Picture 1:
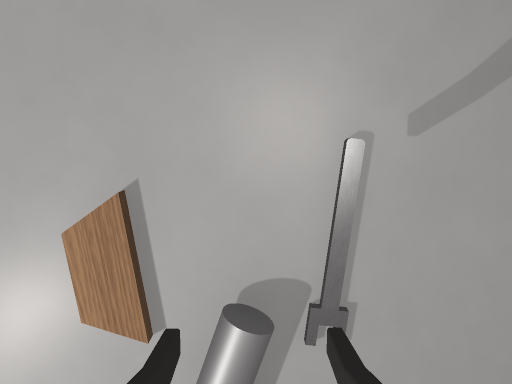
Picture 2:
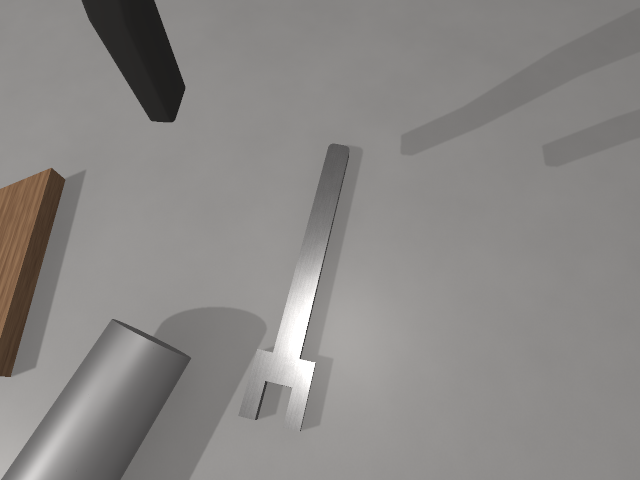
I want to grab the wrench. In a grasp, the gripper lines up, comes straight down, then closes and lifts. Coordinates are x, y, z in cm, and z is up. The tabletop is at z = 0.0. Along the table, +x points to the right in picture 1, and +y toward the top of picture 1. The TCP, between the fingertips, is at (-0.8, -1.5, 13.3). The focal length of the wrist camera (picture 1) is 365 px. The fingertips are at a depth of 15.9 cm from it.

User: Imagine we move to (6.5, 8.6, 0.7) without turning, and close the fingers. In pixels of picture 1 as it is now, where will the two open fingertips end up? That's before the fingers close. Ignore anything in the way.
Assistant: (307, 121) and (394, 120)

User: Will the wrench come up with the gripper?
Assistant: No

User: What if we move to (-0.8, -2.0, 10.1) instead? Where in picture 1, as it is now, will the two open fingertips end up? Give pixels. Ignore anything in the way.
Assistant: (192, 318) and (314, 317)

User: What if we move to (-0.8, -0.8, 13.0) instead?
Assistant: (181, 323) and (326, 322)

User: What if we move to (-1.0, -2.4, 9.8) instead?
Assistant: (189, 322) and (309, 322)
